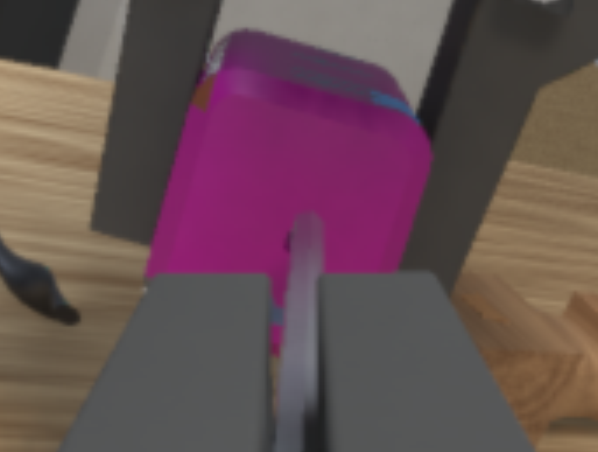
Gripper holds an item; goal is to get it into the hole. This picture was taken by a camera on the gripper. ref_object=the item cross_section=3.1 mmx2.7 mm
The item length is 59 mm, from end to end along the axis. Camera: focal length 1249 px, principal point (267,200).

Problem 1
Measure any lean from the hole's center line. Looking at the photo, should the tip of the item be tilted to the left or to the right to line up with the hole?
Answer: To the left.
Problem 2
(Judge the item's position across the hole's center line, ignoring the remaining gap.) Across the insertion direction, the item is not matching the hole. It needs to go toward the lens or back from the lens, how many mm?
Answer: Back from the lens, 3.5 mm.
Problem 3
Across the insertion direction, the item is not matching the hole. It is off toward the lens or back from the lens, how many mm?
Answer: Toward the lens, 3.5 mm.
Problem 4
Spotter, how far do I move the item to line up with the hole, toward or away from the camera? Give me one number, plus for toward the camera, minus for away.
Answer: -3.5 mm
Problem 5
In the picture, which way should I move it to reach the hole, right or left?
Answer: left
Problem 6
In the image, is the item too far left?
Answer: No
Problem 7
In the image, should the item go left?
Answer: Yes
